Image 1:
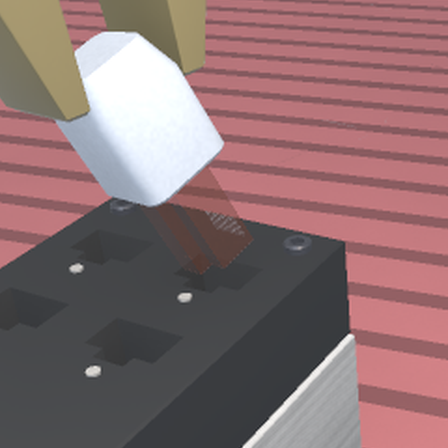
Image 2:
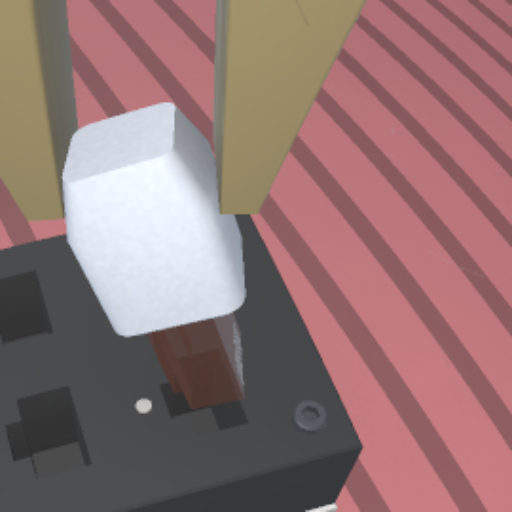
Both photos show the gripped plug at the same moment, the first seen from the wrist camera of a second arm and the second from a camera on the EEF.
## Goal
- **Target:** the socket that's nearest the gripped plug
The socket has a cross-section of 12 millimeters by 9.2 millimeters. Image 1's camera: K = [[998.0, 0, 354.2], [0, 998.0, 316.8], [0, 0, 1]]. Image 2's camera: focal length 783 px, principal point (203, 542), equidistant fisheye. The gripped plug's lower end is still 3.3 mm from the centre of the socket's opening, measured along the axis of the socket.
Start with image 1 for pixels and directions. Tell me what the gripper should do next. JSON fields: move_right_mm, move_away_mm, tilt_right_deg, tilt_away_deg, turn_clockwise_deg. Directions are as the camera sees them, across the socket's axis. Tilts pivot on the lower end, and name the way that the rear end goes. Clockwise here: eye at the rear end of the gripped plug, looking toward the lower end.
{"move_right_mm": -0.4, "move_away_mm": -1.3, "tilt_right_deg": 22, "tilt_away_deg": 3, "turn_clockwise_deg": -17}
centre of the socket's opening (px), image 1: (218, 271)
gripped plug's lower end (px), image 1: (217, 248)
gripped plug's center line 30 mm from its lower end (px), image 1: (109, 83)
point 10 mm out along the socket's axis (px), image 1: (209, 213)
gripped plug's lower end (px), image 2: (217, 371)
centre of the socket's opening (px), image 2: (207, 391)
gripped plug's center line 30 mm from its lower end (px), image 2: (135, 175)
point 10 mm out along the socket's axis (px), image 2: (213, 345)
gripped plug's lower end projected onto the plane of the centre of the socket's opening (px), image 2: (215, 385)
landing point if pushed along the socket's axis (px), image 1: (220, 267)
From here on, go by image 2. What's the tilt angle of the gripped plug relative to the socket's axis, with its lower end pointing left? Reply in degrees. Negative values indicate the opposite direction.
-21
